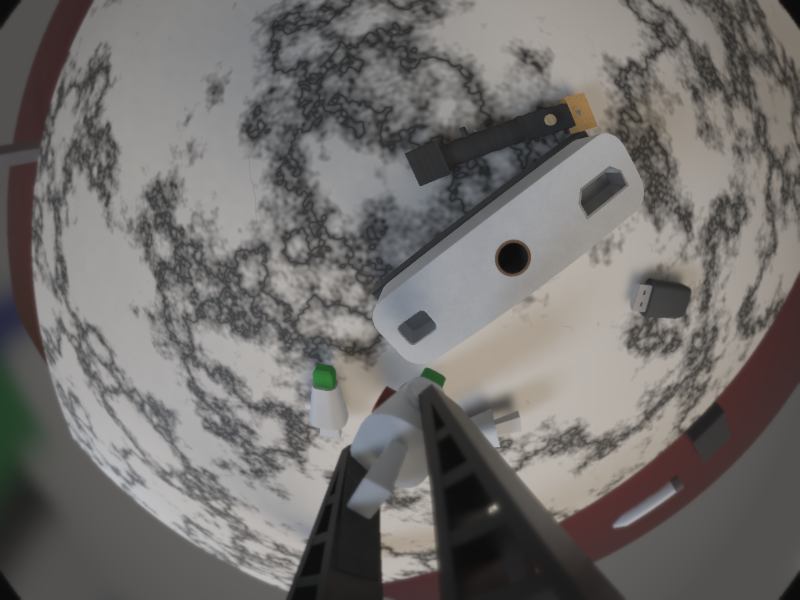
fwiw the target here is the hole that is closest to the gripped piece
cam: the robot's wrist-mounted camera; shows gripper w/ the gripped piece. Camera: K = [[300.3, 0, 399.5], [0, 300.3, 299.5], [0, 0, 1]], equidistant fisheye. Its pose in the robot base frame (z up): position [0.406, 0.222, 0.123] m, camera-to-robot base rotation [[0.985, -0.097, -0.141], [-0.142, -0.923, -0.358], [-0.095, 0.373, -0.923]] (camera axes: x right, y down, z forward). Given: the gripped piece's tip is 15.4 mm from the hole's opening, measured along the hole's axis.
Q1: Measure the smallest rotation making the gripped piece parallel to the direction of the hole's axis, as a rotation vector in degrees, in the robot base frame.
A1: [9, 12, 0]
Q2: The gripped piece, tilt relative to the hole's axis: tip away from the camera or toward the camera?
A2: Away
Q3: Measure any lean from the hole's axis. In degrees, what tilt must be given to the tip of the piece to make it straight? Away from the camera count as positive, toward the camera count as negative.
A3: -7°
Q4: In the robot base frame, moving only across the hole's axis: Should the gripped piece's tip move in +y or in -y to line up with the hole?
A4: +y
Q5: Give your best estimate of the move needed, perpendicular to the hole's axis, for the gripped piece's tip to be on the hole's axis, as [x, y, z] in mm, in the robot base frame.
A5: [-3.6, 10.9, 0.0]
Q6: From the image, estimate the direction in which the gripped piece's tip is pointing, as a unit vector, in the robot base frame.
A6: [0.22, -0.15, -0.97]
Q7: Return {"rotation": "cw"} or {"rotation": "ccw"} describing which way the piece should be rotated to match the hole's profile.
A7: {"rotation": "cw"}
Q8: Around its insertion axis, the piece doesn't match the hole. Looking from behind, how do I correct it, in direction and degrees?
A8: Clockwise by 28°
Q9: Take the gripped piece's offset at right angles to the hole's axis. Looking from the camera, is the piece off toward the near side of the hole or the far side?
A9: Far side
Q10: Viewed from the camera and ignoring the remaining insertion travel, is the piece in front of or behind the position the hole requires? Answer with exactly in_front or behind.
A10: behind
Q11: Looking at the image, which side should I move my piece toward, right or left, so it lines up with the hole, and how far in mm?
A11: Left, 5.2 mm
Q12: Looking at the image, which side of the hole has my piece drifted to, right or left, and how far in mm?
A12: Right, 5.2 mm
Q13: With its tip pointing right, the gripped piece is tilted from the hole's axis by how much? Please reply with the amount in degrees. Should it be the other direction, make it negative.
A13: 14
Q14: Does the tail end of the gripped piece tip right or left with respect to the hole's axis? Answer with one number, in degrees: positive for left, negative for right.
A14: 14
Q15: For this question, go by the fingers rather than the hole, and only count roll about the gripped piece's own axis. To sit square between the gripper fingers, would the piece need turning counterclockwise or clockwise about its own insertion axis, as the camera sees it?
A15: Clockwise
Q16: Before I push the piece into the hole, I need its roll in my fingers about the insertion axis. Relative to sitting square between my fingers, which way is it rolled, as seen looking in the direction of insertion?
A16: Counterclockwise
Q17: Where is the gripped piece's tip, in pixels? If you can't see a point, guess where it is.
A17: (430, 380)
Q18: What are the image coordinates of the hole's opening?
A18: (417, 327)
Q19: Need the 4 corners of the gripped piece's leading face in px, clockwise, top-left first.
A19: (428, 367), (444, 375), (433, 393), (418, 385)
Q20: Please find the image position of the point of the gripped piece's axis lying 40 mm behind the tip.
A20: (382, 473)
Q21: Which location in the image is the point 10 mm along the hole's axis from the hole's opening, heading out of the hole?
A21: (415, 342)
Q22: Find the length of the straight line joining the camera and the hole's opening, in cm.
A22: 10.1 cm
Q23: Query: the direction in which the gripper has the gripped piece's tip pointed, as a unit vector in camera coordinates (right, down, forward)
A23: [0.32, -0.24, 0.91]
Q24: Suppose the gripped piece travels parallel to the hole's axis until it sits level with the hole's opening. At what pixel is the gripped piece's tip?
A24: (431, 354)
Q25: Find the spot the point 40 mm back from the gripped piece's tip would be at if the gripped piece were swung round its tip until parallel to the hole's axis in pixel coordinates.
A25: (427, 493)
